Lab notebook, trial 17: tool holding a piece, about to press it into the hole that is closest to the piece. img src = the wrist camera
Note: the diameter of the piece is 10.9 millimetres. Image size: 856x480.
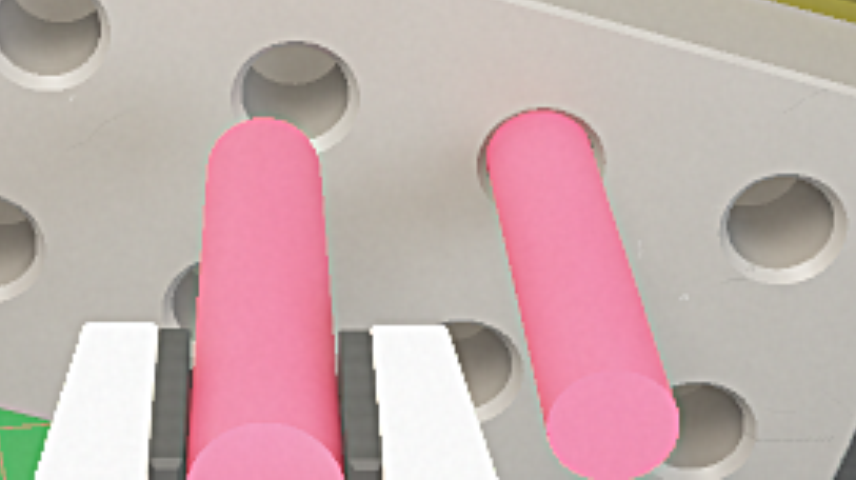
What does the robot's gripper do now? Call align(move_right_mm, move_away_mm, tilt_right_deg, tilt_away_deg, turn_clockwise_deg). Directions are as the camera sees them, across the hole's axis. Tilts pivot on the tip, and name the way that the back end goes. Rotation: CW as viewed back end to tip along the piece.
align(3.3, -0.1, 0, 9, 0)
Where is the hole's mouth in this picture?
(295, 99)
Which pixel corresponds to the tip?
(263, 172)
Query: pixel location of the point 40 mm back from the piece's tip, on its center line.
(265, 407)
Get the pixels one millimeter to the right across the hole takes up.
9.8
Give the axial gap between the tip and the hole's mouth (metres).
0.013 m
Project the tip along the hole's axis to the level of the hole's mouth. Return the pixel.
(263, 100)
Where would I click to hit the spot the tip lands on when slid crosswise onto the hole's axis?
(298, 171)
